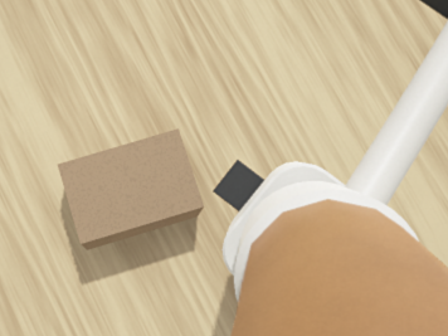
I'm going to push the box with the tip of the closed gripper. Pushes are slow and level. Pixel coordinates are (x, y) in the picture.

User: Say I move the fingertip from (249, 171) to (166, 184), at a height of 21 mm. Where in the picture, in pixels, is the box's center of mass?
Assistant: (130, 191)

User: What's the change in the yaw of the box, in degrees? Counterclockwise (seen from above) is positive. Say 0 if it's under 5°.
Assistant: 0
